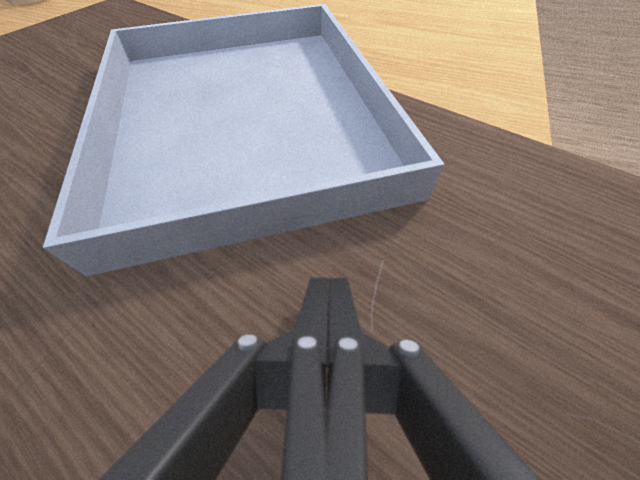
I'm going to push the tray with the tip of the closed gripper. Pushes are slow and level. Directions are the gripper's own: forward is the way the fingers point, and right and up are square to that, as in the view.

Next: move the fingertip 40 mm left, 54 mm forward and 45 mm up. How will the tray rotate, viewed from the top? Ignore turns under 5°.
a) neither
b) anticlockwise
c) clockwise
a
